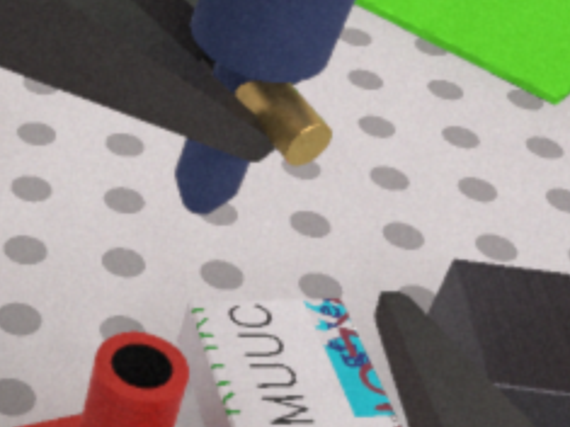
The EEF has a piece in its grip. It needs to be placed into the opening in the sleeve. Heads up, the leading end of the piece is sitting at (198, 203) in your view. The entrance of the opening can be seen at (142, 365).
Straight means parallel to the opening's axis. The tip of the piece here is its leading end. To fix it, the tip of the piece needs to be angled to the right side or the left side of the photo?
It needs to be angled to the right side.
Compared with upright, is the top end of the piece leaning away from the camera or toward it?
toward
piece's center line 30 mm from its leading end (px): (263, 30)
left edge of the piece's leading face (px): (181, 198)
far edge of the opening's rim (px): (147, 344)
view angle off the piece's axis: 50.7°
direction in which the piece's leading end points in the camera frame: [-0.15, 0.67, 0.72]
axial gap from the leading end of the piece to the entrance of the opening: 34.8 mm
